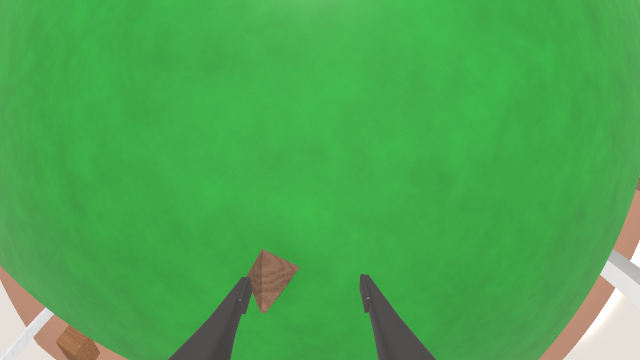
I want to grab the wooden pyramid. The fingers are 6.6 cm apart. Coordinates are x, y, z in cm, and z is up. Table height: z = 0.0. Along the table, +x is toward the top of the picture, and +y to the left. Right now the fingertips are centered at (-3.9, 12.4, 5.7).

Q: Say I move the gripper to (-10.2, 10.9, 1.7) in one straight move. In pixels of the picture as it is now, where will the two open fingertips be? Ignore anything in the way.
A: (288, 308) and (364, 305)

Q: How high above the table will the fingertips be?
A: 1.7 cm

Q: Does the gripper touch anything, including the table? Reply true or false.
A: true

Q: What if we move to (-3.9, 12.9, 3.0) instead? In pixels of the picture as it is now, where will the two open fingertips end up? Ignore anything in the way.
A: (253, 259) and (348, 257)

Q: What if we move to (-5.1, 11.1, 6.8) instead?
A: (272, 310) and (383, 305)

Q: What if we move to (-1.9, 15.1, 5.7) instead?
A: (205, 254) and (315, 255)
